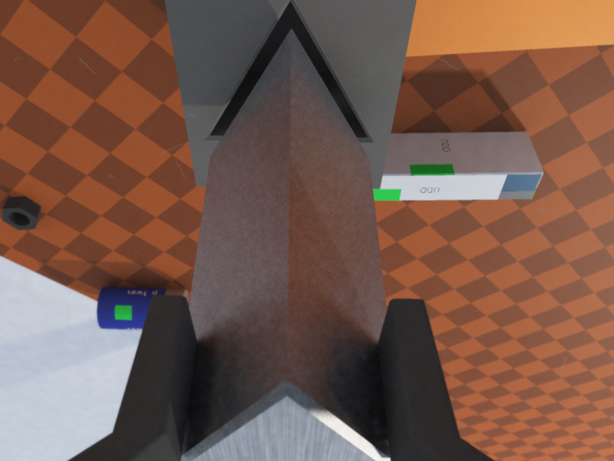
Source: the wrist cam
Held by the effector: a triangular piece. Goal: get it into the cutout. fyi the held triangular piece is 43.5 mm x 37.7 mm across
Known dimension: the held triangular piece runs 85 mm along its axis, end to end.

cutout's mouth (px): (289, 99)
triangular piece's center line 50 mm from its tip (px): (288, 277)
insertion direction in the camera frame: [0.01, -0.78, 0.62]
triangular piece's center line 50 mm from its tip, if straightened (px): (288, 274)
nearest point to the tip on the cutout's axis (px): (288, 117)
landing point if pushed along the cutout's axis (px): (290, 100)
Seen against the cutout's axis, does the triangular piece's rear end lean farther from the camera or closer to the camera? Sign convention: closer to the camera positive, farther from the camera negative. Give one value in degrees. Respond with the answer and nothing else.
-1.1
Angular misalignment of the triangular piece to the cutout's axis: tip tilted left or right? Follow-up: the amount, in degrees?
left, 0.1 degrees
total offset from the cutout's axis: 0 mm
